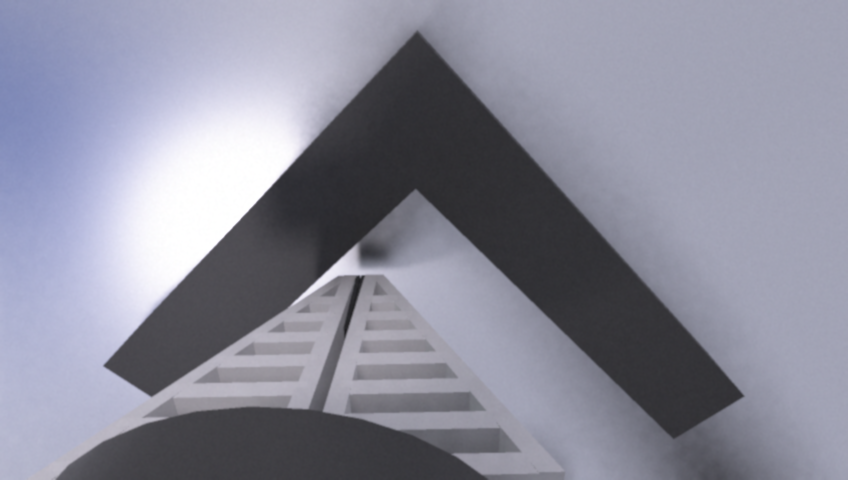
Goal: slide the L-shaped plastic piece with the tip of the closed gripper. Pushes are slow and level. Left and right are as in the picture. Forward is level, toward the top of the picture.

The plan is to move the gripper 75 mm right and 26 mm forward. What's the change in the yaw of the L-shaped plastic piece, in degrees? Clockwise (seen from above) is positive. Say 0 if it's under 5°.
0

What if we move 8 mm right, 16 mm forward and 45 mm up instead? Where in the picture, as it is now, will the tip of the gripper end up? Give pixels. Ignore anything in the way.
(371, 334)

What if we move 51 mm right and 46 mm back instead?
(531, 413)

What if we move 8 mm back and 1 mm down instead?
(363, 307)

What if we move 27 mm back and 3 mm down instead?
(367, 358)
